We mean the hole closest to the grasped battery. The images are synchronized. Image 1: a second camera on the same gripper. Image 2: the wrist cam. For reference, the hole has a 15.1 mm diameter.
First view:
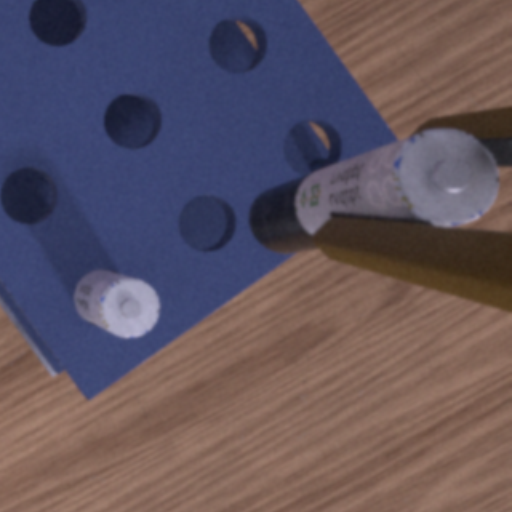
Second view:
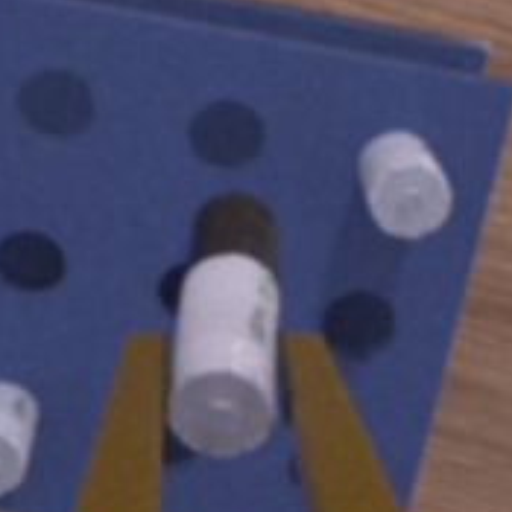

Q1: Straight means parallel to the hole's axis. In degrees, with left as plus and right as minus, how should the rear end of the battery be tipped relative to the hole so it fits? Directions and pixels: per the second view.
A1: -4°
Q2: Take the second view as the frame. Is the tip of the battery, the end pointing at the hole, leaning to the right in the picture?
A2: Yes
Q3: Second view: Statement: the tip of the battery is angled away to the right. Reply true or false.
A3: true
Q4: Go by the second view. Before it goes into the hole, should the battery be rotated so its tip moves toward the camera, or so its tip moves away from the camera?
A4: It should be rotated so its tip moves away from the camera.
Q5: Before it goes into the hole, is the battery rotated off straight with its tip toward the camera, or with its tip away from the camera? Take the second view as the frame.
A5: It's rotated with its tip toward the camera.
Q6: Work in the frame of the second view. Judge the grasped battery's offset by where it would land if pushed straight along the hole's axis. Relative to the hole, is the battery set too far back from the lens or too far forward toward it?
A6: Too far back from the lens, 4 mm.
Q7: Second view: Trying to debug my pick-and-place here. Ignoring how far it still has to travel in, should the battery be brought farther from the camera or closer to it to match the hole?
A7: Closer
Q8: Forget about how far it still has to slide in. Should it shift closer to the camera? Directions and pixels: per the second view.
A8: Yes
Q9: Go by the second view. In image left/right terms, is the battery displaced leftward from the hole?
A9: No
